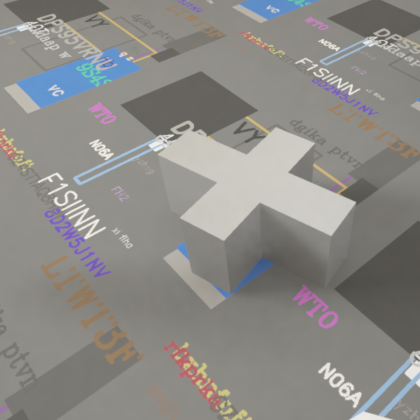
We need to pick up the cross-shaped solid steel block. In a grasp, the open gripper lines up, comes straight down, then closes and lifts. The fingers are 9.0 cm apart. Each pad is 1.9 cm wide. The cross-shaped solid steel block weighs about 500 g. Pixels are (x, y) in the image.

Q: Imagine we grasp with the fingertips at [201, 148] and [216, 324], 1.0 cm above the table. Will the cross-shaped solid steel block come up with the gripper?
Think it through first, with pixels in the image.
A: Way in: clear.
The fingers overlap it by 2.1 cm from their tips.
Width at the pads: 5.8 cm
Once gripped, the pads press on it head-on.
Weight: about 500 g
Center of mass: [254, 206], 1.8 cm horizontally from the middle of where it's gripped
The pads can hold that.
Answer: Yes.
